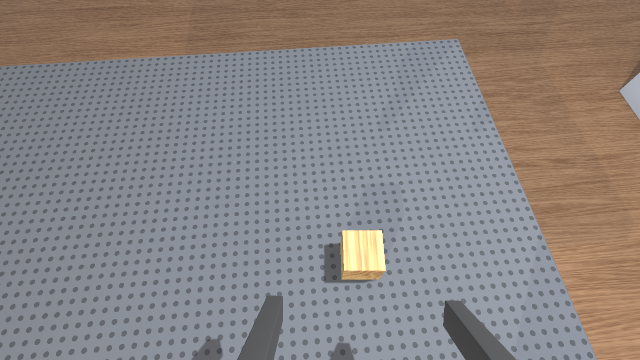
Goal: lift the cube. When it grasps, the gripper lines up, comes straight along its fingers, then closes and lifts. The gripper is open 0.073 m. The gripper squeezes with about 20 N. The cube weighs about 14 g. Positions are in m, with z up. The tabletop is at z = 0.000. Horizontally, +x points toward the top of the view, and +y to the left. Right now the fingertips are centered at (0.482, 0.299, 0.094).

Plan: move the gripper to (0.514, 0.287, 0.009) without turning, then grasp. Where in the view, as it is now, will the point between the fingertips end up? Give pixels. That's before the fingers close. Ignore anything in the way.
(363, 278)

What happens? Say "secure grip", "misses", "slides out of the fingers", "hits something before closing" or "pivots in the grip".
secure grip
